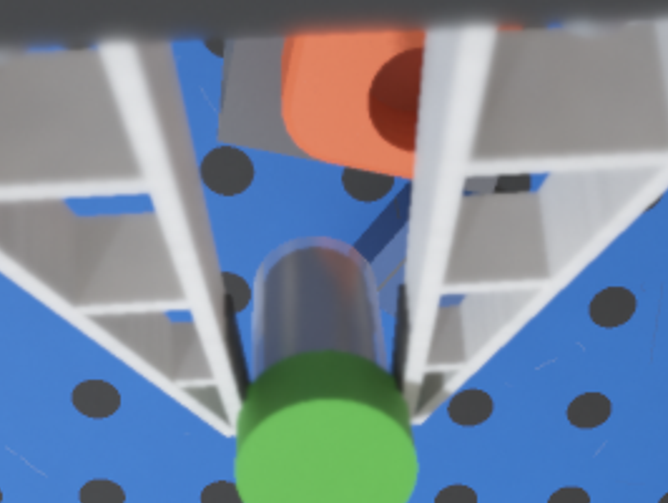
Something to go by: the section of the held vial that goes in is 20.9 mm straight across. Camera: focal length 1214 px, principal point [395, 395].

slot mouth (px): [422, 101]
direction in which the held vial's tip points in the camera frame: [-0.09, -0.58, 0.81]
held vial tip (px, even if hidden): [314, 287]
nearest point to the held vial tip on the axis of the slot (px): [453, 214]

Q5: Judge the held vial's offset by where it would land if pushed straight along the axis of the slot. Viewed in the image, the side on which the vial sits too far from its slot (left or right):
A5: Left
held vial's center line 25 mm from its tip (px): [320, 369]
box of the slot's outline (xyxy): [367, 47, 477, 152]

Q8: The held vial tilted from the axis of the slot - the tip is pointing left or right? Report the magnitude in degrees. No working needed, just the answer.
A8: 0°
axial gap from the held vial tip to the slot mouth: 49 mm

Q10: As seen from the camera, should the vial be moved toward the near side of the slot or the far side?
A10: near

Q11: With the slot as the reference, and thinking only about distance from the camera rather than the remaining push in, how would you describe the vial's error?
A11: Further from the camera than the target
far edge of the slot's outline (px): [429, 152]
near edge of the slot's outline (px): [415, 47]
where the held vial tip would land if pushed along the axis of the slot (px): [306, 165]
